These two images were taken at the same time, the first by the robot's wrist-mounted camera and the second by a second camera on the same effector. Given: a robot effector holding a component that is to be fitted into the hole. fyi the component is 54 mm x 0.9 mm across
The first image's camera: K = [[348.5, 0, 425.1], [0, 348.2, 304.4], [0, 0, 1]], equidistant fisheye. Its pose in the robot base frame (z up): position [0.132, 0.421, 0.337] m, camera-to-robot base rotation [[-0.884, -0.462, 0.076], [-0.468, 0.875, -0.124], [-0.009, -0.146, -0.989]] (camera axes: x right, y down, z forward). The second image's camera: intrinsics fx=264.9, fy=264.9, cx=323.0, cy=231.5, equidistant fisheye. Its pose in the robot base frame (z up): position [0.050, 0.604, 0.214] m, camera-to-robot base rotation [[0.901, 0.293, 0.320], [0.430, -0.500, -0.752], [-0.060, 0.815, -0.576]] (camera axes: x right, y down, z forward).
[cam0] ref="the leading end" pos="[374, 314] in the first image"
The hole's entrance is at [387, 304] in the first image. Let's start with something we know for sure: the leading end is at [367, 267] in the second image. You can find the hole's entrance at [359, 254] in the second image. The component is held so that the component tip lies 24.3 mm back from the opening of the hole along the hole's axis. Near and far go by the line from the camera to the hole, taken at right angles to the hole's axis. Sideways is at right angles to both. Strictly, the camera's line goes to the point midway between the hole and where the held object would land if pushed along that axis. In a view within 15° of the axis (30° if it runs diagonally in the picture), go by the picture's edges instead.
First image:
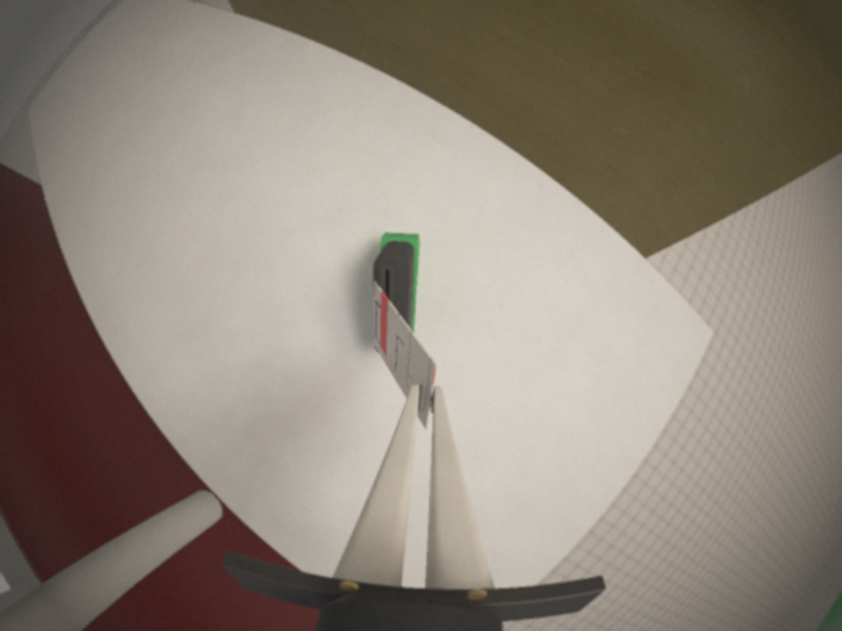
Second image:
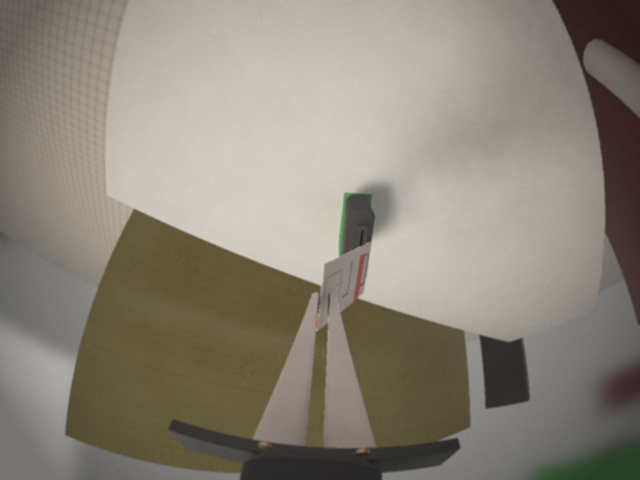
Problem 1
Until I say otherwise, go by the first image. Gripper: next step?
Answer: Tilt the component's back end 32° left, pivoting on its leading end. Shift the component 6.0 mm right. Then guide it straight in.
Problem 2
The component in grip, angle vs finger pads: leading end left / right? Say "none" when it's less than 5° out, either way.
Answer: left
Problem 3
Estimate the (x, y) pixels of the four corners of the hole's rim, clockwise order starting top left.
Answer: [385, 269], [389, 269], [388, 335], [385, 335]
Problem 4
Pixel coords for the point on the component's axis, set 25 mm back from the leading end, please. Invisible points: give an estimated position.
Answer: [387, 335]
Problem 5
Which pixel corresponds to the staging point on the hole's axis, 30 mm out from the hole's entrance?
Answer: [381, 320]
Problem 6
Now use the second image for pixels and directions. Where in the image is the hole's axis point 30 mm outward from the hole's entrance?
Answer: [362, 269]
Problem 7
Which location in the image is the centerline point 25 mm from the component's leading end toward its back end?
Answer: [356, 275]
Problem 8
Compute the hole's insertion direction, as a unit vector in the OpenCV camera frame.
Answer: [0.04, -0.39, 0.92]
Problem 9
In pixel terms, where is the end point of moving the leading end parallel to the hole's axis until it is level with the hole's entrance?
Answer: [365, 256]
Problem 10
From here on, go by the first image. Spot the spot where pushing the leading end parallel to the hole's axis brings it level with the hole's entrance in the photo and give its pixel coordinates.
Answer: [379, 301]
